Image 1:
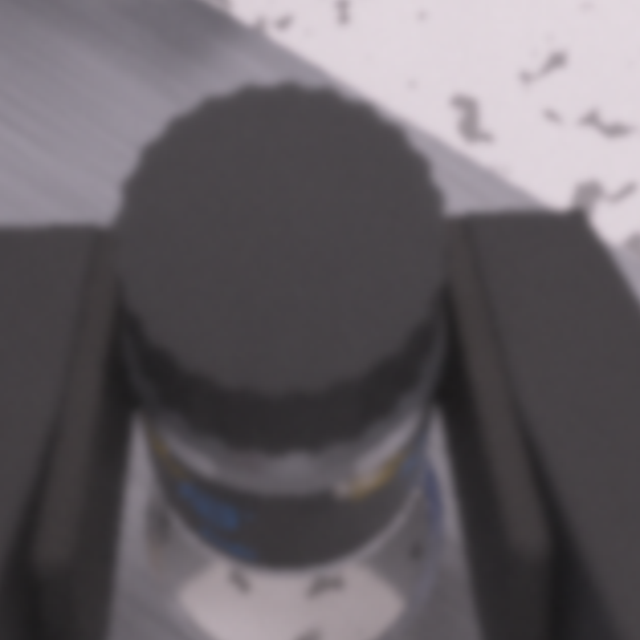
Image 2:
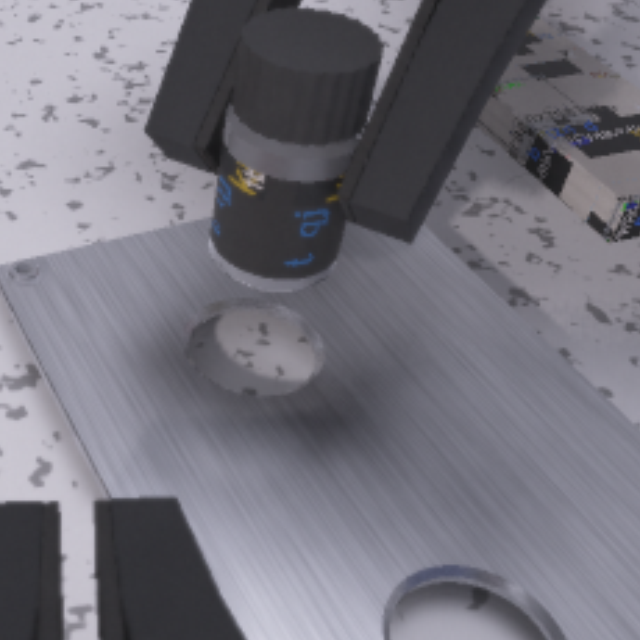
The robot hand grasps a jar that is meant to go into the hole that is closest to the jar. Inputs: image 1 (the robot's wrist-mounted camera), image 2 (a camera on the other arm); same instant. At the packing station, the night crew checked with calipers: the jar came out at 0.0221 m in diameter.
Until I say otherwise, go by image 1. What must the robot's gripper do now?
It's lined up and straight, so slide it straight in.

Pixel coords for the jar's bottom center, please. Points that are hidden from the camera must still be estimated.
(288, 443)

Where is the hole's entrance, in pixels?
(294, 518)

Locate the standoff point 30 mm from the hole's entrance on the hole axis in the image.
(292, 408)

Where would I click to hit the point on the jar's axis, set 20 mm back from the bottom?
(285, 356)

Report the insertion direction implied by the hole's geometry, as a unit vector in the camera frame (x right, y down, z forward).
[0.01, 0.57, 0.82]

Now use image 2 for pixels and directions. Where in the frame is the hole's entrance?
(252, 344)

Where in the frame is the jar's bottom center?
(270, 258)

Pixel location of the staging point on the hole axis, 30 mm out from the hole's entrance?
(276, 217)

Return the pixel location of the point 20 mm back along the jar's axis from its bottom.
(288, 163)

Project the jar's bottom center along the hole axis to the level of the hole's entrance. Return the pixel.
(254, 345)

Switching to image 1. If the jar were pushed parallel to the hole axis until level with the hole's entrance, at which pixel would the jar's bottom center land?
(290, 517)

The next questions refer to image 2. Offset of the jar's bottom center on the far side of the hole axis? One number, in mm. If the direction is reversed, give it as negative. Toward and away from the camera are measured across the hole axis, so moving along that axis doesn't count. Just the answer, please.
0
